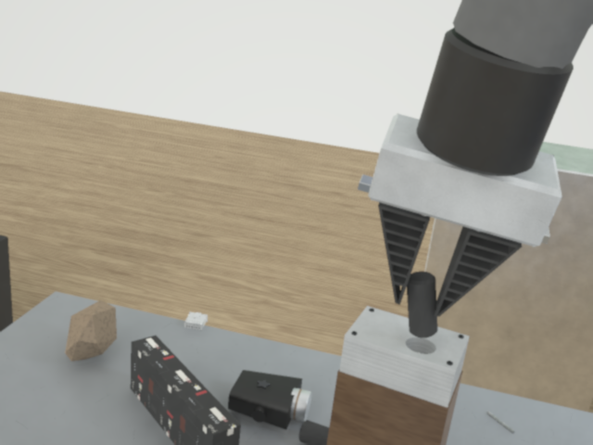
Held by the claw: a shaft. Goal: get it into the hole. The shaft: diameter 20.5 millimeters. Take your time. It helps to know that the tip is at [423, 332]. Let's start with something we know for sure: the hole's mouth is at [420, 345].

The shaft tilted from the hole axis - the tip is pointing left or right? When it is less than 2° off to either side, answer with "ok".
right
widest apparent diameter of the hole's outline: 31 px
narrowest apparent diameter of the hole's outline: 15 px
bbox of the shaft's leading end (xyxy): [412, 326, 435, 337]
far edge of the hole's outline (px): [422, 338]
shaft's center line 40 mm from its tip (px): [420, 282]
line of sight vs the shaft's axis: 60.4°
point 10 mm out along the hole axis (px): [423, 333]
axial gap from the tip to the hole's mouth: 11.0 mm
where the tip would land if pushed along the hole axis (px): [420, 345]
